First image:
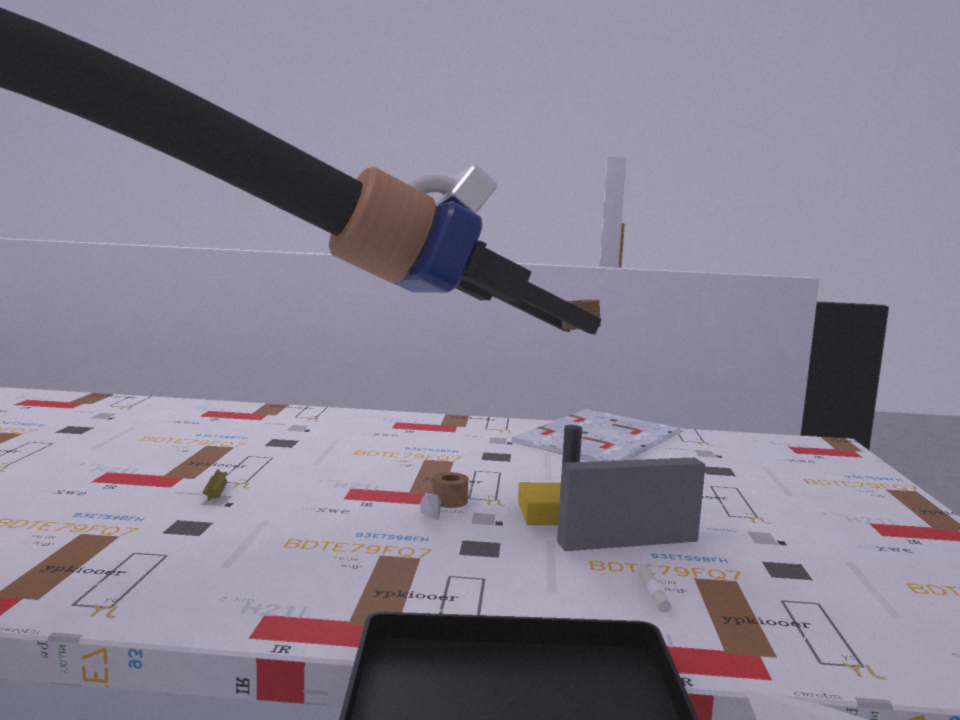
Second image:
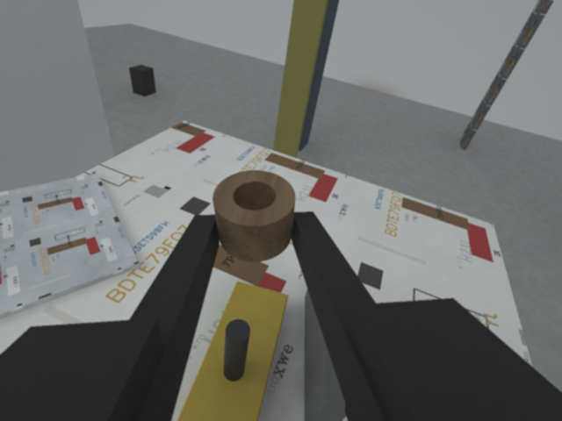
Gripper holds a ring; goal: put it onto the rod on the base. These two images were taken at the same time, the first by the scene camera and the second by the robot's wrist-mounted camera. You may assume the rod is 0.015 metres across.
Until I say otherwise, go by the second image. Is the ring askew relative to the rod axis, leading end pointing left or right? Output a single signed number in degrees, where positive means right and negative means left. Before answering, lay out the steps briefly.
Leading end at (255, 232)
20 mm back along its center line: (254, 197)
If it were straight, that would be at (260, 195)
The difference has a component of 5.2 px left
At about 2.63 px/mm, that's 5.2 / 2.63 = 2.0 mm
Its top leans asin(2.0 / 20) = 6° that way, so its leading end points right
=> 6
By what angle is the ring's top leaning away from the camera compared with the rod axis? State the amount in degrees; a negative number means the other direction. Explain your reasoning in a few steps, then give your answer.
Leading end at (255, 232)
20 mm back along its center line: (254, 197)
If it were straight, that would be at (260, 195)
The difference has a component of 2.9 px toward the camera
At about 1.59 px/mm, that's 2.9 / 1.59 = 1.8 mm
Its top leans asin(1.8 / 20) = 5° that way, so its leading end points away from the camera
=> -5
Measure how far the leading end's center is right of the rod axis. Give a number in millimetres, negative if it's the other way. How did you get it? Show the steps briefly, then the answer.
Leading end at (255, 232), rod at (237, 330)
Gap along the axis ≈ 83.9 mm
Pushed straight on, it lands at (243, 331)
Its miss has a component of 5.8 px right
Scale that way ≈ 1.67 px/mm
Offset = 5.8 / 1.67 = 3.5 mm
=> 3.5
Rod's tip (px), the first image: (573, 427)
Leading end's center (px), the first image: (581, 327)
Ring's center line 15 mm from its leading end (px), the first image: (580, 309)
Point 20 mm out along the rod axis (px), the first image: (574, 403)
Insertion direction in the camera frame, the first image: [-0.04, 0.98, 0.18]
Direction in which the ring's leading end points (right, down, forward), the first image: [0.08, 0.99, 0.12]
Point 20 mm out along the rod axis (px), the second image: (239, 312)
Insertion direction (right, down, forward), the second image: [-0.15, 0.77, 0.62]
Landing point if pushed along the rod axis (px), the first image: (574, 428)
